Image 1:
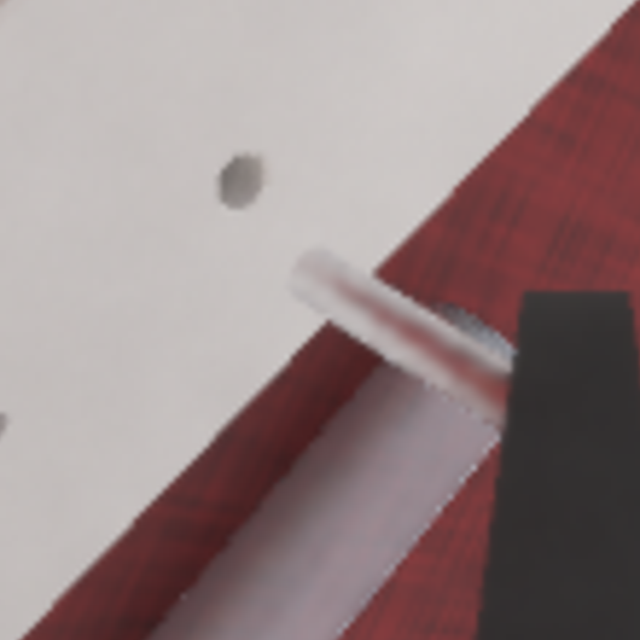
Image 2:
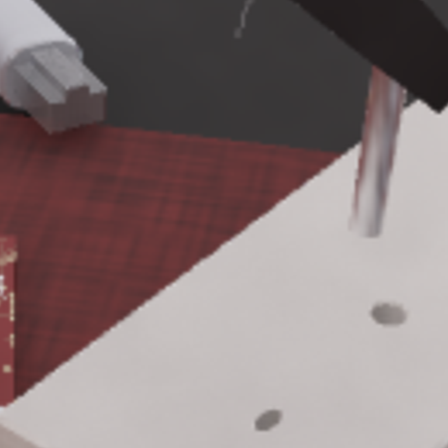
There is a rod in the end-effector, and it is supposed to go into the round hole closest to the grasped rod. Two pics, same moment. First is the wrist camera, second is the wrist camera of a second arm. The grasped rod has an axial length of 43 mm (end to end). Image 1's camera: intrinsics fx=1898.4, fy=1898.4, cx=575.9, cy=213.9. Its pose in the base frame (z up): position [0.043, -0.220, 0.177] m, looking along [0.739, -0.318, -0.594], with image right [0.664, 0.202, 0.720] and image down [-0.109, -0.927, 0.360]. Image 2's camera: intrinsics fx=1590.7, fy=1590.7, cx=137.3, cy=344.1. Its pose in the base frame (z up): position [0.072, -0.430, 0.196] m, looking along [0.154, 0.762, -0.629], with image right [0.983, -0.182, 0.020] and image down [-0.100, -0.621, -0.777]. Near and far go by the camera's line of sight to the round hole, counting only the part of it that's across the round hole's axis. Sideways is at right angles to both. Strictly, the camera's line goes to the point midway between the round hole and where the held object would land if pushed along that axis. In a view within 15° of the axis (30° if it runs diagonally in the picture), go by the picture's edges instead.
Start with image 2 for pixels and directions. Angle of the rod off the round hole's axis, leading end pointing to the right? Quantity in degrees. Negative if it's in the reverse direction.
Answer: -1
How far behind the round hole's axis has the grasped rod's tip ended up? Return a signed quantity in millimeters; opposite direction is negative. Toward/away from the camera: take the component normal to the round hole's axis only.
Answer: -3
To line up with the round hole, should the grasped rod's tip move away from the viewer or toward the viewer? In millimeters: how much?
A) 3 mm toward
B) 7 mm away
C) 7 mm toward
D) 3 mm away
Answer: D
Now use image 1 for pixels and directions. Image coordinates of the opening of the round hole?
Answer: (244, 182)
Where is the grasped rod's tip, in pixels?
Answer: (311, 273)
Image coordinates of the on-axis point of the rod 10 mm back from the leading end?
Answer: (402, 331)
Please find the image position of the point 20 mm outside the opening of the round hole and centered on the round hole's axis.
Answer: (411, 277)
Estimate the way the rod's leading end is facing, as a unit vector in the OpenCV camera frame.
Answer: [-0.72, -0.39, 0.58]
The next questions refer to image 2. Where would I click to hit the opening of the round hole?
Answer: (389, 313)
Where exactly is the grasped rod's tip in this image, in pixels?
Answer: (366, 228)
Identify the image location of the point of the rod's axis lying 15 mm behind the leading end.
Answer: (381, 128)
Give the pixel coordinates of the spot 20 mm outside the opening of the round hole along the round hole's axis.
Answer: (407, 187)
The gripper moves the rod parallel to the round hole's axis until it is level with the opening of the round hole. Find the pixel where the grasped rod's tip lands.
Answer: (353, 321)
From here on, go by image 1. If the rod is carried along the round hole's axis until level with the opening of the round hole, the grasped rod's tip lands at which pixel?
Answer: (189, 200)
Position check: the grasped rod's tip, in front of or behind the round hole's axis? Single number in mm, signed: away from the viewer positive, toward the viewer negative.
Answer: -4
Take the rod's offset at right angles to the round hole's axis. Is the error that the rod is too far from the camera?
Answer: No
